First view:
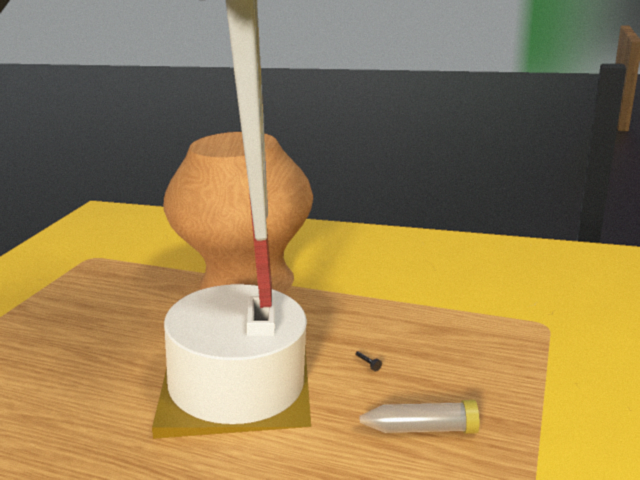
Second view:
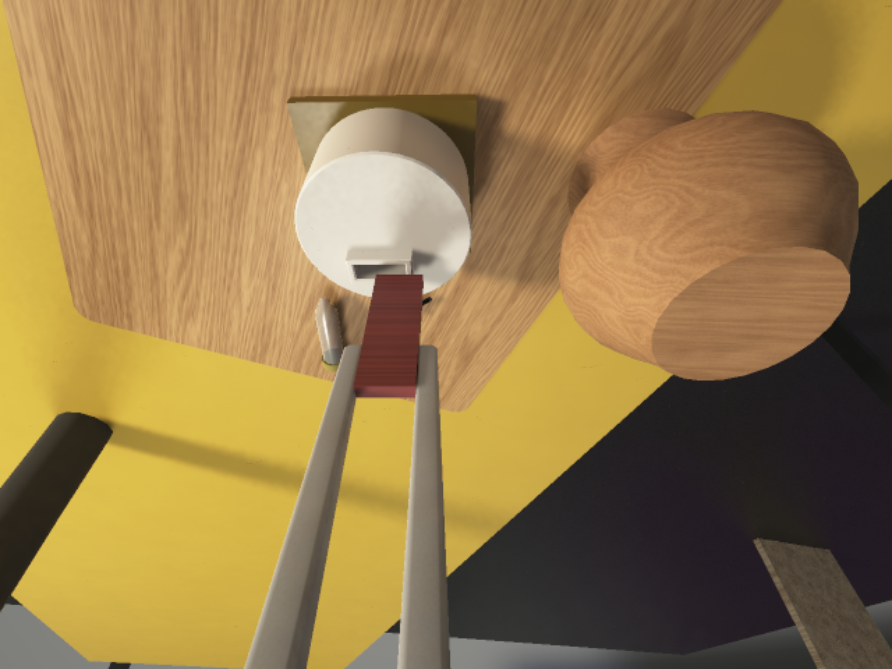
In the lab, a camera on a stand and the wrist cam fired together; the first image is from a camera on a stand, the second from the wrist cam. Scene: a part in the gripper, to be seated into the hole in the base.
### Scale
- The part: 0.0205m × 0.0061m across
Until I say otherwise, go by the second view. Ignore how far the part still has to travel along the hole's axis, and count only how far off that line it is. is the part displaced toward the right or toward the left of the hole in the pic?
toward the right
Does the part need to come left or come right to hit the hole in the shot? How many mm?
Left, 8.9 mm
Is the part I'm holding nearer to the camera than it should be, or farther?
It's farther than it should be.
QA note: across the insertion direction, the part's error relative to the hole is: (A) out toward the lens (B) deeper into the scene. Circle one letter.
B
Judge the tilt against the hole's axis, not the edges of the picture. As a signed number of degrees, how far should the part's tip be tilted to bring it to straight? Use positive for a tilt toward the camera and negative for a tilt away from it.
+5°
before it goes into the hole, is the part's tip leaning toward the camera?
no
